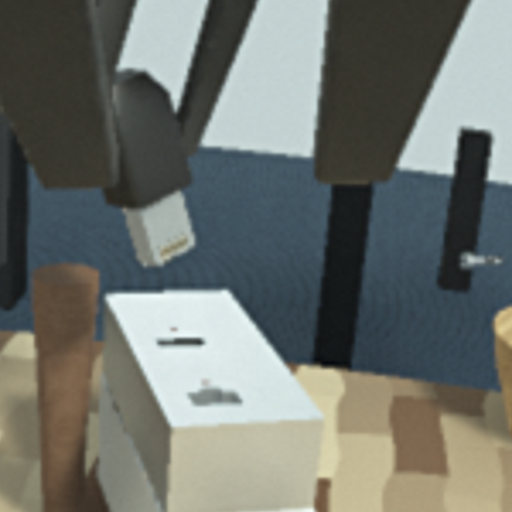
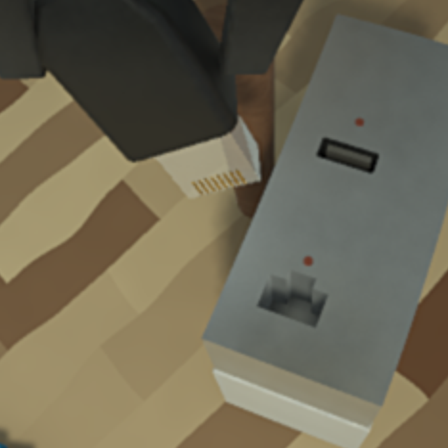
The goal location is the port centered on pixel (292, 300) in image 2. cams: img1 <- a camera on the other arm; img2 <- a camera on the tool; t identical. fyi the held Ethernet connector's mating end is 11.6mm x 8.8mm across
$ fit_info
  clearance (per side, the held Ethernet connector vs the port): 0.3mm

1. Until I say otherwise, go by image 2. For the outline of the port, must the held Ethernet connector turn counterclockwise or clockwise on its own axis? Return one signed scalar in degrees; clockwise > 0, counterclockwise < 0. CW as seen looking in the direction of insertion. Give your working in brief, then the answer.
Across its lower end, its midline runs from [189, 182] to [259, 163]
Matched to the port, that would run from [193, 168] to [256, 177]
So it's rolled about 26° counterclockwise
Answer: 26

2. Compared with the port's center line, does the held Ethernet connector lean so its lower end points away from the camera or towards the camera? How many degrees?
towards, 9°

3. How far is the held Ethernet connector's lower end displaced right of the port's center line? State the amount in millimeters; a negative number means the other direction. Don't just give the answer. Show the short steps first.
Lower end at [224, 173], port at [292, 300]
Gap along the axis ≈ 34.7 mm
Pushed straight in, it lands at [241, 260]
Its miss has a component of 46.0 px left
Scale that way ≈ 5.13 px/mm
Offset = 46.0 / 5.13 = 9.0 mm
Answer: -9.0

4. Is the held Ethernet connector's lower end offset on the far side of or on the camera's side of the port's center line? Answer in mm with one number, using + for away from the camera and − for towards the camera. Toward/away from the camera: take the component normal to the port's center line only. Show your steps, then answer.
Image 2: lower end at [224, 173], port at [292, 300]
Image 1: lower end at [167, 254], port at [214, 398]
Let g be the gap along the axis, d the offset away from image 2's camera, and s the offset to the right in image 2
s ≈ -9.0 mm
In image 2 it looks 19.6 mm out along the axis: 0.33 g + 0.94 d + 0.09 s = 19.6
In image 1 it looks 31.6 mm out along the axis: 0.9 g + 0.3 d + 0.3 s = 31.6
Solving: g = 35.0 mm, d = 9.4 mm
Answer: 9.4
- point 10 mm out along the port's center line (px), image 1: [217, 359]
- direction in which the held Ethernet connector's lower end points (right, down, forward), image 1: [0.24, 0.79, 0.57]
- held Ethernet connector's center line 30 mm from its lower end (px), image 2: [128, 41]
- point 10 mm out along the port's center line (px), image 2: [292, 281]
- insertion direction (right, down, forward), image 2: [0.22, 0.36, 0.90]
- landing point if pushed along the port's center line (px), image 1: [159, 393]
